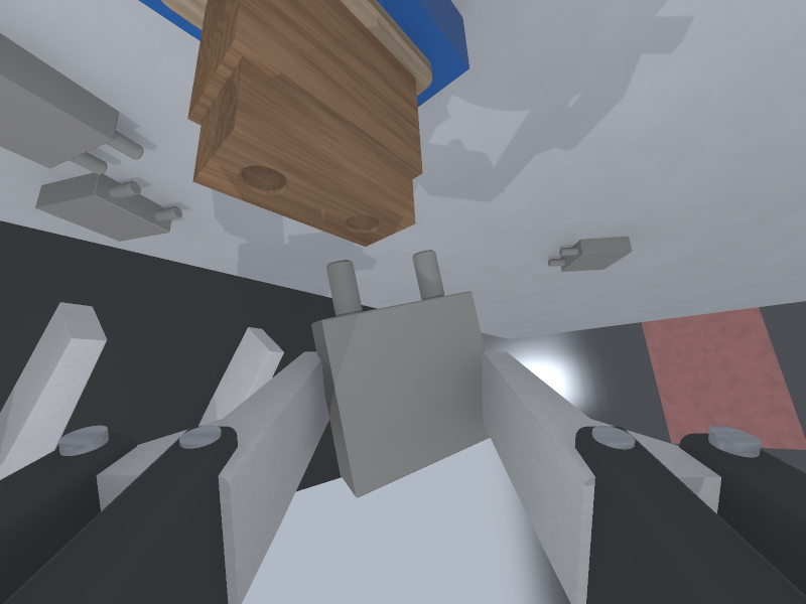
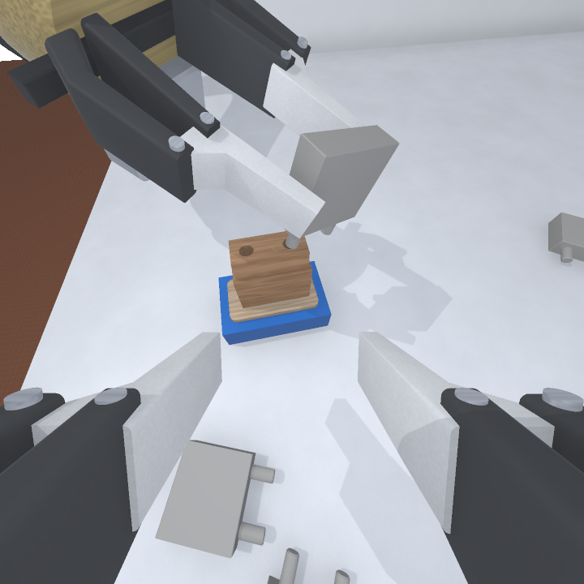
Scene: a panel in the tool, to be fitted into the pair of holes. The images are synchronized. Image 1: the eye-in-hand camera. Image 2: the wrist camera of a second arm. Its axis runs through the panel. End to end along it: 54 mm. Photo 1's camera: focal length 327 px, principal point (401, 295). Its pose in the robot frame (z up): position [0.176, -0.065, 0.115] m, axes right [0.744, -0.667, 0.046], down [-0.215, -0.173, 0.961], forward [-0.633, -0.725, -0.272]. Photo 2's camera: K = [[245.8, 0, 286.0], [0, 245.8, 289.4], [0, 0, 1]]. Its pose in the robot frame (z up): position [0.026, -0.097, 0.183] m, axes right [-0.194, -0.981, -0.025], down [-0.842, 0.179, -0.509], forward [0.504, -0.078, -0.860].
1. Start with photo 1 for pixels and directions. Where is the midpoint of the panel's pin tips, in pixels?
(383, 257)

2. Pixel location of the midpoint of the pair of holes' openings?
(319, 205)

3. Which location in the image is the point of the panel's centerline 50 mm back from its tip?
(421, 437)

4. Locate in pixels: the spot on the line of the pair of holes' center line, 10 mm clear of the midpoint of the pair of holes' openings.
(318, 246)

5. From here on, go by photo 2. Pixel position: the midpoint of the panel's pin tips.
(309, 237)

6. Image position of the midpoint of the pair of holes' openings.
(268, 246)

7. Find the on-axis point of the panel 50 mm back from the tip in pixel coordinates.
(349, 149)

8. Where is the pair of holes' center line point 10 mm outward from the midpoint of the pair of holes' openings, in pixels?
(266, 234)

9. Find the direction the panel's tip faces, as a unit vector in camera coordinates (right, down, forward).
[-0.24, 0.52, 0.82]

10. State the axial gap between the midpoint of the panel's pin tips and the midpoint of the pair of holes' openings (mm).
5.0 mm

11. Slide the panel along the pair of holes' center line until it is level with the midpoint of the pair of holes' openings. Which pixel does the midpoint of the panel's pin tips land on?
(308, 243)

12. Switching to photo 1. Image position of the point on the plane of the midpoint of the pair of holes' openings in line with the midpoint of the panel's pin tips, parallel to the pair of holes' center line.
(383, 240)

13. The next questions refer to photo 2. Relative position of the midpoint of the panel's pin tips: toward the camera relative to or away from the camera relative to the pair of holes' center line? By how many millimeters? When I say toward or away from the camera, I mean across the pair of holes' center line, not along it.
away, 1.1 mm

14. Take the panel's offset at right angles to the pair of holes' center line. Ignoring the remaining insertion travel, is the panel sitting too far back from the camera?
Yes.

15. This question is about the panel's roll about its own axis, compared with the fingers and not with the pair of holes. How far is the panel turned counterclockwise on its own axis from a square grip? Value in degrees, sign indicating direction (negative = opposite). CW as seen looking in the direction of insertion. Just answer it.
-26

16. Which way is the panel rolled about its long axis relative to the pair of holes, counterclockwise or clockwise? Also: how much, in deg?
counterclockwise, 25°

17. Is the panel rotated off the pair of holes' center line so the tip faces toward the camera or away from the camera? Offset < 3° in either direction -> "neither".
neither

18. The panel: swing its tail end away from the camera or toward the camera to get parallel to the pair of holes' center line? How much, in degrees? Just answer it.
toward, 1°

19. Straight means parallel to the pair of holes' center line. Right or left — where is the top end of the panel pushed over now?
It is pushed over to the right.

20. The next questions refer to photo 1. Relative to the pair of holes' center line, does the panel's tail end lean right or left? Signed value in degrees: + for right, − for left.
11

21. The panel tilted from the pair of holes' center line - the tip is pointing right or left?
left
